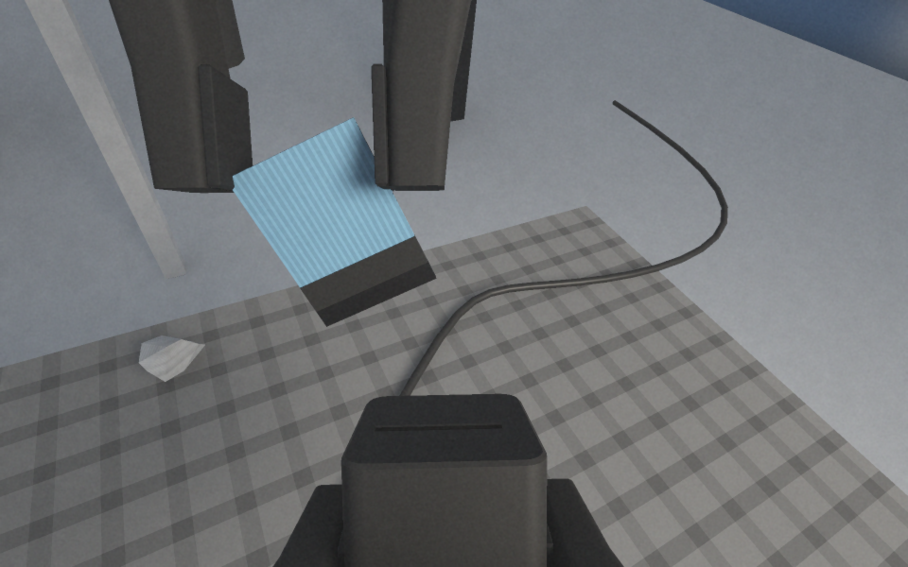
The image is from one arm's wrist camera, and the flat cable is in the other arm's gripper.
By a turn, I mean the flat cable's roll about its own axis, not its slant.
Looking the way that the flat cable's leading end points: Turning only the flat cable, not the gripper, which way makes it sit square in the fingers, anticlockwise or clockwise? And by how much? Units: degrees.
clockwise, 5°
